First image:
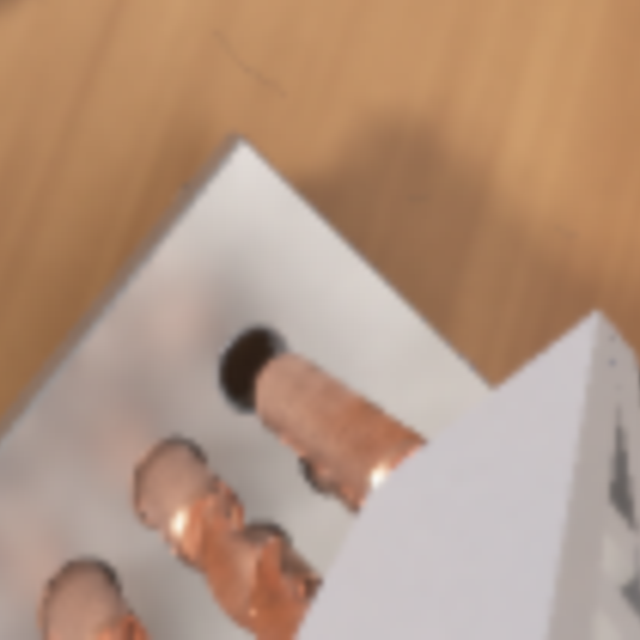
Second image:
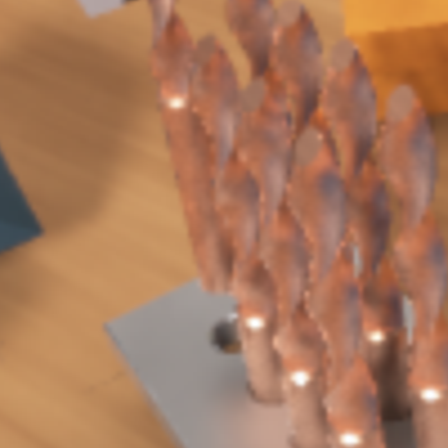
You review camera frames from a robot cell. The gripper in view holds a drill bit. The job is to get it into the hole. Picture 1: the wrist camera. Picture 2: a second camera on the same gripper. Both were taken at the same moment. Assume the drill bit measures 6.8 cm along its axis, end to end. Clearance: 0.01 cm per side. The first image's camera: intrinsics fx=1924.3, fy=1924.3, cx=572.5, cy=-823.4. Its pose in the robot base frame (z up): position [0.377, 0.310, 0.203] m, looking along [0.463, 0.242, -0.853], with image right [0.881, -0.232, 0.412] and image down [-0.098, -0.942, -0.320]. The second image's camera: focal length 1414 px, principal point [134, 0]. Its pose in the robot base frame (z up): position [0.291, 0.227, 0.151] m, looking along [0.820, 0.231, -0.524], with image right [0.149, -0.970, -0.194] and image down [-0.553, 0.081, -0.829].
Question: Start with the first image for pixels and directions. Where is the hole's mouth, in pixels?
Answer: [254, 368]
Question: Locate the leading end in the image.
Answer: [286, 392]
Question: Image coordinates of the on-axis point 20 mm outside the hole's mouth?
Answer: [324, 422]
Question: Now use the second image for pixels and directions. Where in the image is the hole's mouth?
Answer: [234, 333]
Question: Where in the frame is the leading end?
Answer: [222, 281]
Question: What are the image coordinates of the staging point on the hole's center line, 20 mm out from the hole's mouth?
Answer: [208, 217]
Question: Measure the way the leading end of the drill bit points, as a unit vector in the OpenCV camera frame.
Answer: [0.19, 0.83, 0.52]
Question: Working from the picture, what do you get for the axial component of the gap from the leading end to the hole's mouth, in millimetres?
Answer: 9.2 mm
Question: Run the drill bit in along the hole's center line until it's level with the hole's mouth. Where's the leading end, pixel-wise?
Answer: [234, 333]
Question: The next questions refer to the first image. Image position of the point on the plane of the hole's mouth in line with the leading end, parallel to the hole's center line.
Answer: [255, 368]
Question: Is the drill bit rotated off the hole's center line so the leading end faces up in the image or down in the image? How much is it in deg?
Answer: 0°
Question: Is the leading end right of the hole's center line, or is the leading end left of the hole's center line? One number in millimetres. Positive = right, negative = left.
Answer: 0.1
